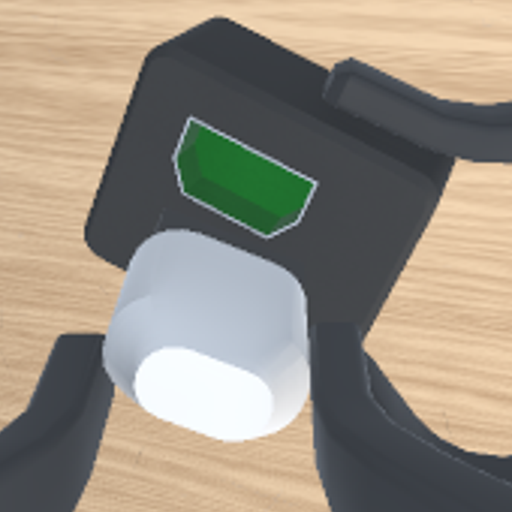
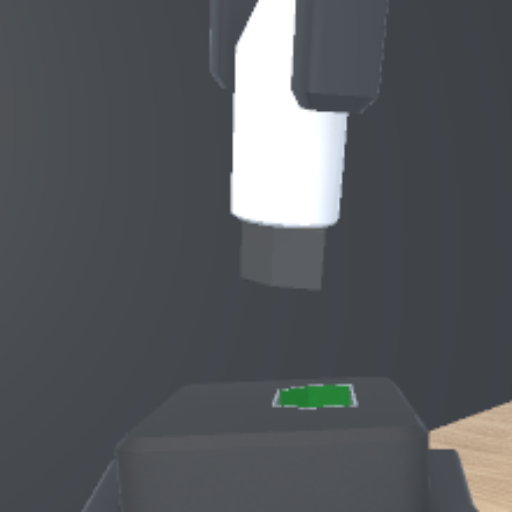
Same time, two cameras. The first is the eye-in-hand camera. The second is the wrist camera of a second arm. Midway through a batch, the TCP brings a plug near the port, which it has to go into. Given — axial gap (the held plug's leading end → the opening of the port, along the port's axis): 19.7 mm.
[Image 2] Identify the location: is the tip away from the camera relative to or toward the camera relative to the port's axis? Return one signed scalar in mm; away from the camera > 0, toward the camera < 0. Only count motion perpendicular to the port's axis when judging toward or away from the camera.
-5
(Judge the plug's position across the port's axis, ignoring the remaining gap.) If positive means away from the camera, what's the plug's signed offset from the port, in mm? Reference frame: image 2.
-5 mm
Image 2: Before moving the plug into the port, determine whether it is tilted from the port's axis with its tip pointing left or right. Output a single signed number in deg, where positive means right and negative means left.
-6
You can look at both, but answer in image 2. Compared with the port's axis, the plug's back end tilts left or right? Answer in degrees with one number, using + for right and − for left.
+6
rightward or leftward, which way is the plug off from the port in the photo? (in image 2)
leftward
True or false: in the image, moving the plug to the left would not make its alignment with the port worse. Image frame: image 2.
False
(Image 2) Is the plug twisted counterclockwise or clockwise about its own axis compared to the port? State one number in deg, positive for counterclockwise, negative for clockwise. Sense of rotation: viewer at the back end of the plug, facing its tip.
0
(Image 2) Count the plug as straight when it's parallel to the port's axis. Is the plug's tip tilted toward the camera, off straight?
No.
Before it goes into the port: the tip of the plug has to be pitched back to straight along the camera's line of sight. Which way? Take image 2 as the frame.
Toward the lens
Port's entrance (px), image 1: (238, 183)
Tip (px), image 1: (220, 268)
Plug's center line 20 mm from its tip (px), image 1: (211, 334)
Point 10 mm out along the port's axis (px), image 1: (217, 205)
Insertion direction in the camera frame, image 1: [0.26, -0.39, 0.88]
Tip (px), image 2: (283, 268)
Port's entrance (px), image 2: (314, 395)
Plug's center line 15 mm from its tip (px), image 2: (289, 161)
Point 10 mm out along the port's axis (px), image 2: (311, 331)
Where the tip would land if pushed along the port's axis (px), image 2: (290, 402)
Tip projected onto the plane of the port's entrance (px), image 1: (261, 219)
